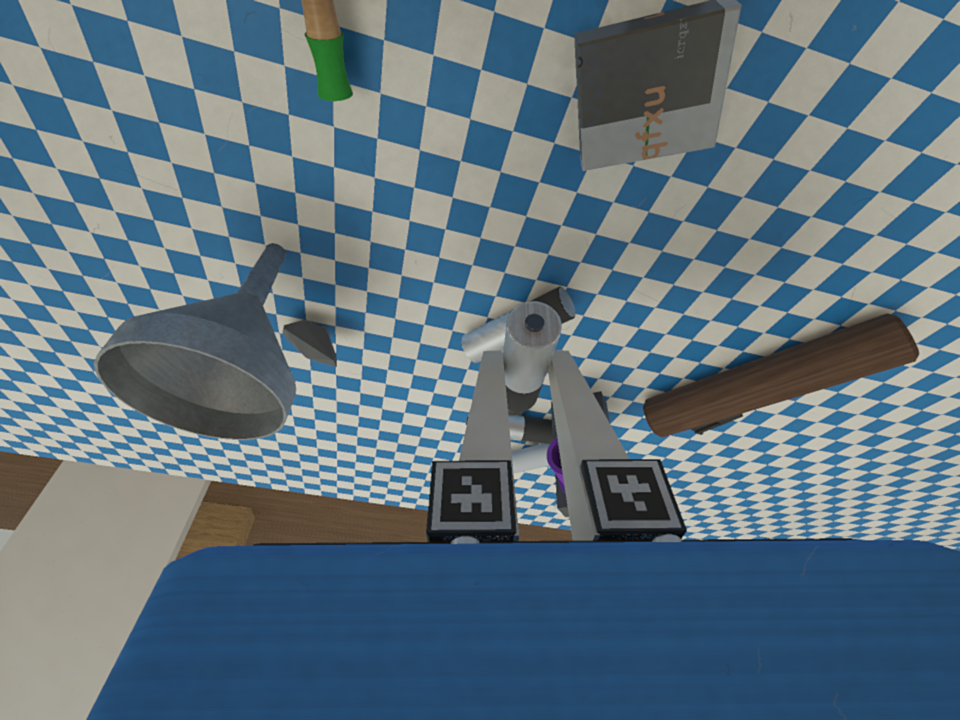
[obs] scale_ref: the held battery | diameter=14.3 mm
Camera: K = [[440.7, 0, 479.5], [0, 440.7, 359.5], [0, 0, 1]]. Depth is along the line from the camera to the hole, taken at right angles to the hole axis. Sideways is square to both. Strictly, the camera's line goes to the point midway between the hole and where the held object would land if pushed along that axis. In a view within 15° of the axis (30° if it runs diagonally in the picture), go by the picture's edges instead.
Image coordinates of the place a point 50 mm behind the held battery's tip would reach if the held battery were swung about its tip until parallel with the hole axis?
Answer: (451, 299)

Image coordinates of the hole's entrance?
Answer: (567, 453)

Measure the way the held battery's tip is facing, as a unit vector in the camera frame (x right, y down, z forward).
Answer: [0.00, 0.43, 0.90]

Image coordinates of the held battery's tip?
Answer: (518, 393)

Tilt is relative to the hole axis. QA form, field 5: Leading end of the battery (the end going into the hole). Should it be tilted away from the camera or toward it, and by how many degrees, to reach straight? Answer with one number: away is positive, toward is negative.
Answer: -25°

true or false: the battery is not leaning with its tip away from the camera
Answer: false

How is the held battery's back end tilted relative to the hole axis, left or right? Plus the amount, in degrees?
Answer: Right, 16°

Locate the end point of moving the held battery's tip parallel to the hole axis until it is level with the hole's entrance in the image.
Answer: (562, 456)

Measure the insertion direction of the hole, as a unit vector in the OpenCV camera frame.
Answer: [0.43, 0.58, 0.69]
